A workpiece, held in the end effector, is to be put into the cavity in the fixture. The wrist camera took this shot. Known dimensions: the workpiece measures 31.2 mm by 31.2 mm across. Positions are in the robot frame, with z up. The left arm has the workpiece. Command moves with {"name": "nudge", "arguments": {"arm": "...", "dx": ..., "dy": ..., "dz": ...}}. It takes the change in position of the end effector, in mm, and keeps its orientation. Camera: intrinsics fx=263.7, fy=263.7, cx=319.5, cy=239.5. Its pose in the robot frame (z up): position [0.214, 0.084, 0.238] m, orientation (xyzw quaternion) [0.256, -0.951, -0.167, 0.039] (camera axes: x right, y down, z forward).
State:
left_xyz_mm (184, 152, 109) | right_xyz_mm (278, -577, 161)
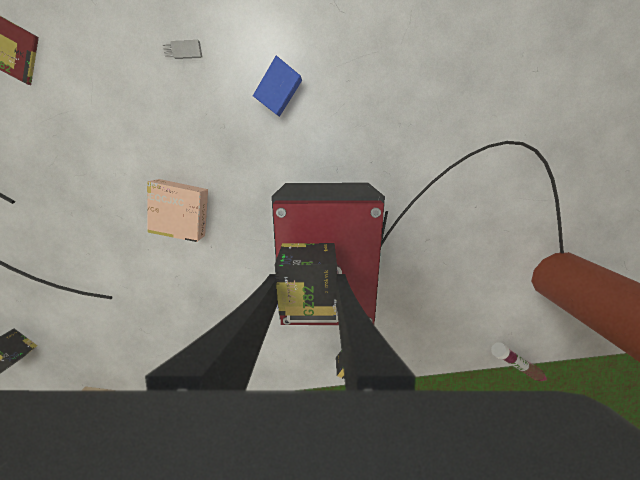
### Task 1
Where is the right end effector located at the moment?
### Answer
(278, -577, 161)

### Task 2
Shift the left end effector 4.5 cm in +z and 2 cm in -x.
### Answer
{"name": "nudge", "arguments": {"arm": "left", "dx": -20, "dy": 0, "dz": 45}}

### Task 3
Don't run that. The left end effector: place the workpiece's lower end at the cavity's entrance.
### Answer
{"name": "nudge", "arguments": {"arm": "left", "dx": -15, "dy": 23, "dz": -6}}
